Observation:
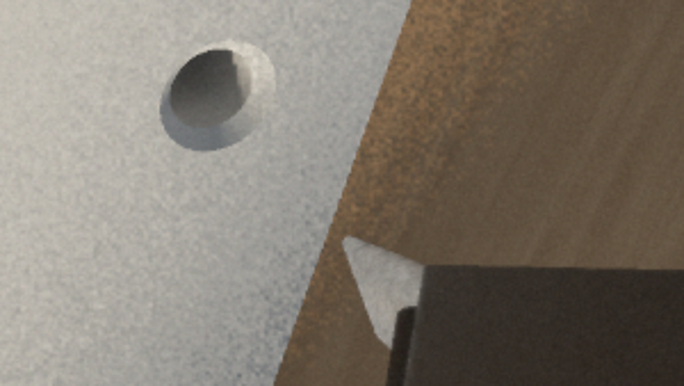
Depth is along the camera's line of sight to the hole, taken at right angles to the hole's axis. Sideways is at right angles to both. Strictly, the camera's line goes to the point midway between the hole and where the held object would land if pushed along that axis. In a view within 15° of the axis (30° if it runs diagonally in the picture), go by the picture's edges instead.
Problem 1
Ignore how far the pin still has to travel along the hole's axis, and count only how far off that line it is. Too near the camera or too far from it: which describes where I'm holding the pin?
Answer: Too far from it.
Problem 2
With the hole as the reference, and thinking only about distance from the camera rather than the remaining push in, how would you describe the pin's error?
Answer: Further from the camera than the target
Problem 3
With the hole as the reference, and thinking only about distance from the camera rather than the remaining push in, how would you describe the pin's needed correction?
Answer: Closer to the camera
